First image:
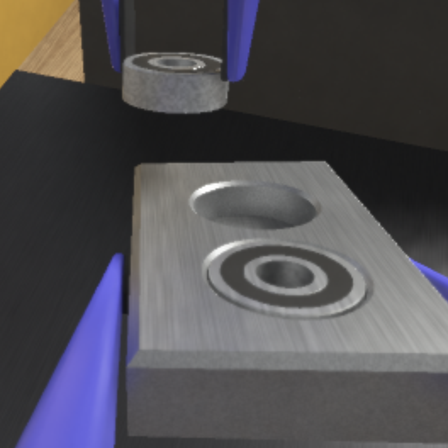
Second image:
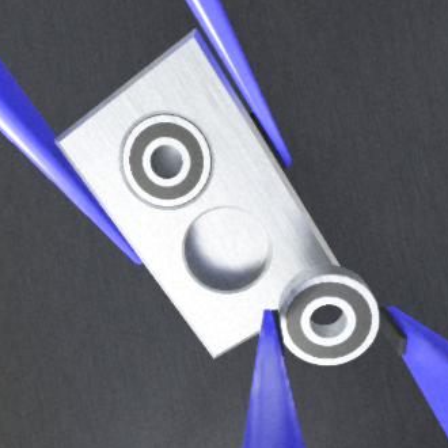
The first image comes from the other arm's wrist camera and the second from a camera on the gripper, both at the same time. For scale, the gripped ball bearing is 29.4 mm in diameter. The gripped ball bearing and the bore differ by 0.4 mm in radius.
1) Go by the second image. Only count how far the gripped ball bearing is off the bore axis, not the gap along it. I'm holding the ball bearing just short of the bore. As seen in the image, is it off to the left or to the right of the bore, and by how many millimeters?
To the right, 27.1 mm
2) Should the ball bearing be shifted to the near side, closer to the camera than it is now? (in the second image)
Yes
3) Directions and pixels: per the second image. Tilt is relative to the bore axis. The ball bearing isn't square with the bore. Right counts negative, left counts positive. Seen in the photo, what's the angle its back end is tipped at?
4°
